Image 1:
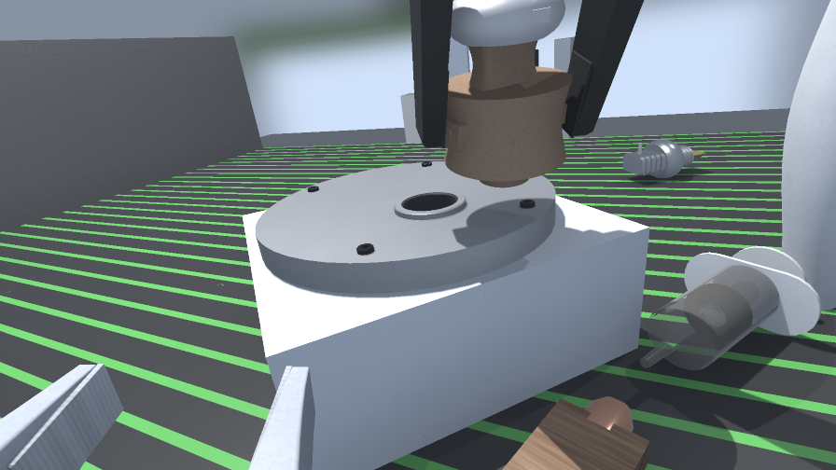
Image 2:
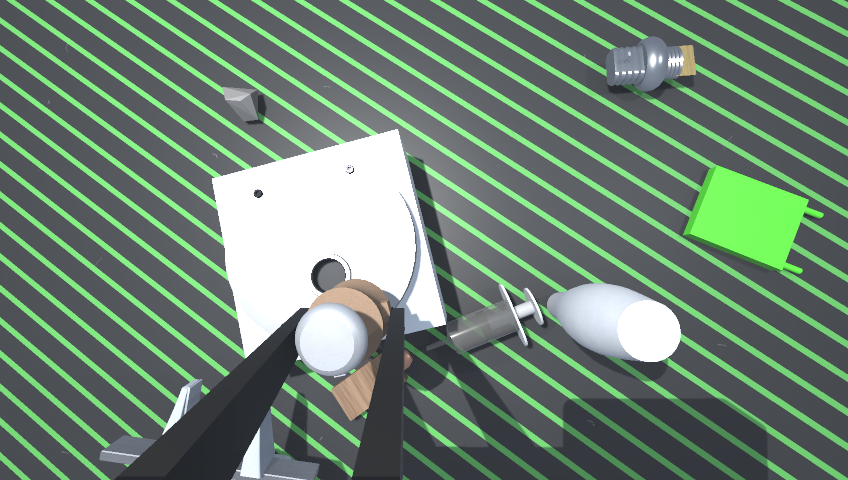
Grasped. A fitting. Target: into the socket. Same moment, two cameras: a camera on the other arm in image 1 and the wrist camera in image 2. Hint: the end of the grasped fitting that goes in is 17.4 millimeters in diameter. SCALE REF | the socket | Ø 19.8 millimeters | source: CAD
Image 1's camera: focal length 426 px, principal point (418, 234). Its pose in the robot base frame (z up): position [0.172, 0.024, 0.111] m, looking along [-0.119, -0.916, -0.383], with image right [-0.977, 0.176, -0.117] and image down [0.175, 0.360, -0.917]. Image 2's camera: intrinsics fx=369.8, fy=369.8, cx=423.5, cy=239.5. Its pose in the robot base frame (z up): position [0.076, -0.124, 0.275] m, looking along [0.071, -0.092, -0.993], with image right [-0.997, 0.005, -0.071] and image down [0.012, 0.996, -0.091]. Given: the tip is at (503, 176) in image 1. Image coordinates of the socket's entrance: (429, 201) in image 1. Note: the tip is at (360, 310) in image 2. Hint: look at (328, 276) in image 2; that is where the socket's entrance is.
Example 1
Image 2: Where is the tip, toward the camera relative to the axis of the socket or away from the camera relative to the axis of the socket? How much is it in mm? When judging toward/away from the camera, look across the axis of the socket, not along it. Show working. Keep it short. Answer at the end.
Image 2: tip at (360, 310), socket at (328, 276)
Image 1: tip at (503, 176), socket at (429, 201)
Let g be the gap along the axis, d the offset away from image 2's camera, and s the offset downward in image 2
s ≈ 22.2 mm
In image 2 it looks -17.3 mm out along the axis: 0.32 g + 0.94 d - 0.15 s = -17.3
In image 1 it looks 5.2 mm out along the axis: 0.95 g - 0.1 d - 0.29 s = 5.2
Solving: g = 10.3 mm, d = -18.4 mm
=> 18.4 mm toward
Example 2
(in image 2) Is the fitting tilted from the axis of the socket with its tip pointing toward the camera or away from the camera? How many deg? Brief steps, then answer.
Tip at (360, 310)
50 mm back along its center line: (329, 341)
If it were straight, that would be at (331, 322)
The difference has a component of 5.9 px away from the camera
At about 2.36 px/mm, that's 5.9 / 2.36 = 2.5 mm
Its tail end leans asin(2.5 / 50) = 3° that way, so its tip points toward the camera
=> 3° toward
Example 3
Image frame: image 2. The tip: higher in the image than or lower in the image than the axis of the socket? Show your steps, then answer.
Tip at (360, 310), socket at (328, 276)
Gap along the axis ≈ 10.4 mm
Pushed straight in, it lands at (365, 308)
Its miss has a component of 38.3 px down in the image
Scale that way ≈ 1.73 px/mm
Offset = 38.3 / 1.73 = 22.1 mm
=> Lower
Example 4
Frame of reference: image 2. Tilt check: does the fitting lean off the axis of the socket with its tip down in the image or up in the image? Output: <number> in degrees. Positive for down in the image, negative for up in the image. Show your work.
Tip at (360, 310)
50 mm back along its center line: (329, 341)
If it were straight, that would be at (331, 322)
The difference has a component of 19.3 px down in the image
At about 2.44 px/mm, that's 19.3 / 2.44 = 7.9 mm
Its tail end leans asin(7.9 / 50) = 9° that way, so its tip points up in the image
=> -9
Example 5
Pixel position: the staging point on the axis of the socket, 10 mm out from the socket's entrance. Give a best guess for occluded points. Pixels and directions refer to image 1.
(426, 174)
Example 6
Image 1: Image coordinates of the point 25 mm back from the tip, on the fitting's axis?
(503, 98)
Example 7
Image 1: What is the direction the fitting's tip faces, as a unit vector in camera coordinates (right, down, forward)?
[0.11, 0.84, 0.53]
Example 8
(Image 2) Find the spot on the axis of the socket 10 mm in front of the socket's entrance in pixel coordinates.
(322, 276)
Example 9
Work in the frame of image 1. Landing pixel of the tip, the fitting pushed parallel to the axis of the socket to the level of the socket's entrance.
(504, 206)
